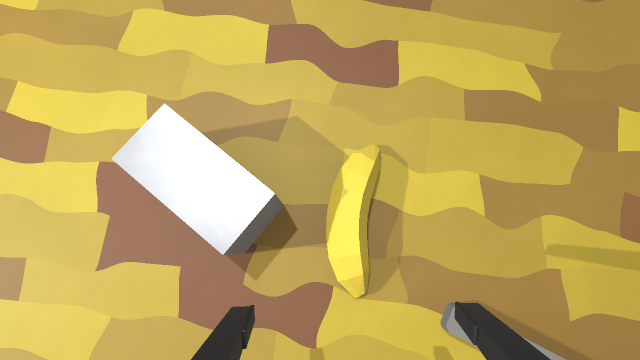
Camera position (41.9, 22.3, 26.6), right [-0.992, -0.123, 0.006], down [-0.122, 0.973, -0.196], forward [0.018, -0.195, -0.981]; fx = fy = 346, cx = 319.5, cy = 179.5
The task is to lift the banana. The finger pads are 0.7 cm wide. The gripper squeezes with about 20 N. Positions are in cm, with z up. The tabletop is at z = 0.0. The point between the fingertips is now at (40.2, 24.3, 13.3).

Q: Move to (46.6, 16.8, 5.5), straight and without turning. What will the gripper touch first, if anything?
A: The solid steel block

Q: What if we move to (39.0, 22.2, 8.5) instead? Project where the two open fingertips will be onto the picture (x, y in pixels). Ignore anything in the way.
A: (301, 255) and (443, 253)

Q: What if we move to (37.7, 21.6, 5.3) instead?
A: (327, 246) and (447, 244)

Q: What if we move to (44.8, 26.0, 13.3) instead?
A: (121, 343) and (325, 340)

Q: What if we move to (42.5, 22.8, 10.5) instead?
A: (222, 259) and (383, 256)

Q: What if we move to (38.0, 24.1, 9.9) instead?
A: (316, 299) and (474, 296)

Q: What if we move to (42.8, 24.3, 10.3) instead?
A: (210, 293) and (371, 290)
